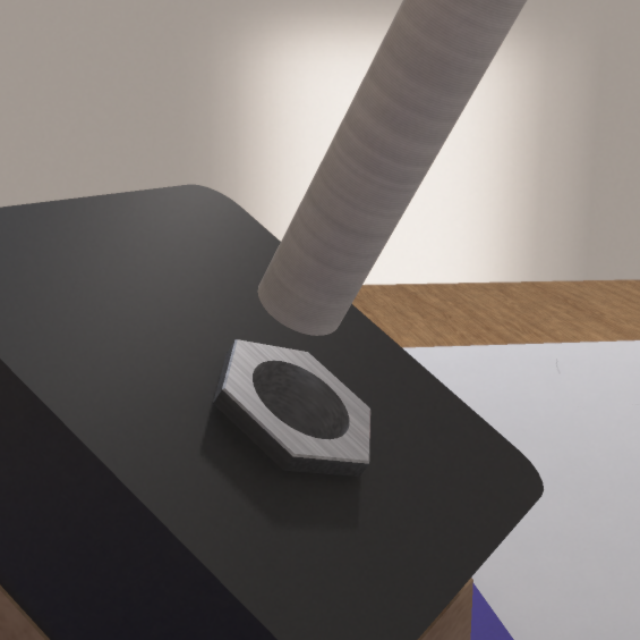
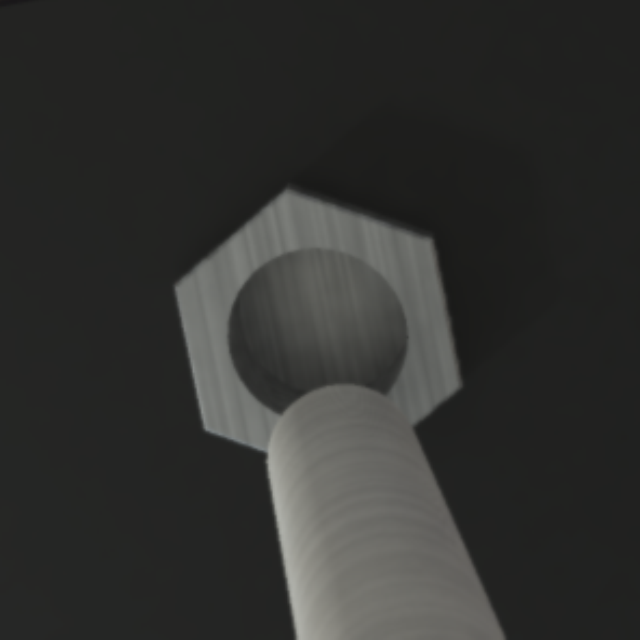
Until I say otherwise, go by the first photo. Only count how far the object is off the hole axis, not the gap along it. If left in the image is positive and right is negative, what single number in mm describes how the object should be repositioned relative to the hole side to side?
-10.5 mm
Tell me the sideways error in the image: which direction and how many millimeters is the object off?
Left, 10.5 mm
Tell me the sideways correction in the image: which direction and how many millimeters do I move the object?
Right, 10.5 mm
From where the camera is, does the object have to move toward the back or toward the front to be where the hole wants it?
front
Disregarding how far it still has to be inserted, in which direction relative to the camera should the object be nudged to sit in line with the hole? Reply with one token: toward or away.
toward
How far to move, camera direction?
1.1 mm toward the camera.
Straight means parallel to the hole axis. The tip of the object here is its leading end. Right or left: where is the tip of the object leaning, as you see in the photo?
right
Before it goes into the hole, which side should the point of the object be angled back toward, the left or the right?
It should be angled back toward the left.
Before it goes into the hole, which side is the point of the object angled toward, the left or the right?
It's angled toward the right.
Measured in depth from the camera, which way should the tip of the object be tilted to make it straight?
Toward the camera
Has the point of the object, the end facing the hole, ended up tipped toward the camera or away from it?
Away from it
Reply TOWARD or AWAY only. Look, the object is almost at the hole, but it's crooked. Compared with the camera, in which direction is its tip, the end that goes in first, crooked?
AWAY
